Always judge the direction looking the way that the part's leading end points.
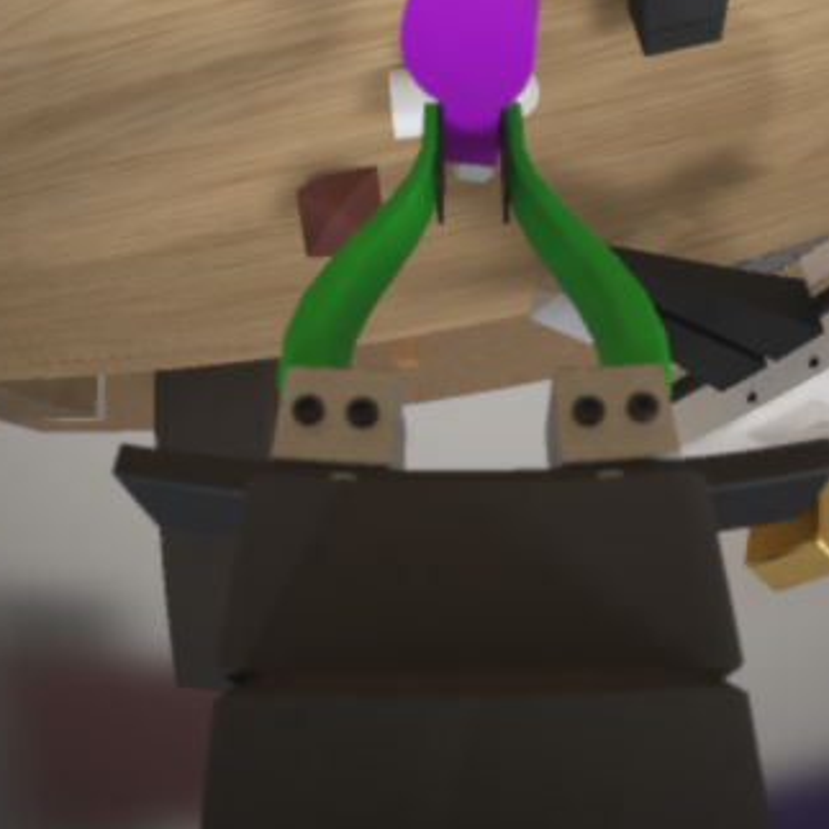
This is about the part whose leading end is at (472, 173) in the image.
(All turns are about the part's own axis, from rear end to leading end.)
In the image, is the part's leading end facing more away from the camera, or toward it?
away

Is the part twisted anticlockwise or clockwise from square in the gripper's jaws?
clockwise
